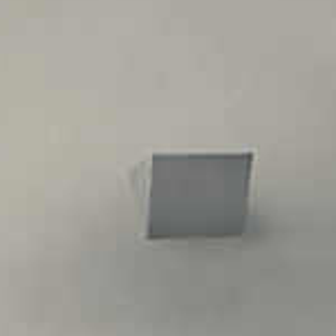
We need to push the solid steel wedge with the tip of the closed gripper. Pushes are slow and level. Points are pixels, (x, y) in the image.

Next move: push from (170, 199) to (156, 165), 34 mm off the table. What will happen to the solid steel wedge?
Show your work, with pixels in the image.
In the image, it goes mostly up.
The center of mass is at (188, 186). Projected to the push's height, it's at (191, 152).
The push's line passes left of the center of mass.
Pushing up, left of the center of mass, turns it clockwise.
Answer: It slides, and turns clockwise by about 20° (seen from above).
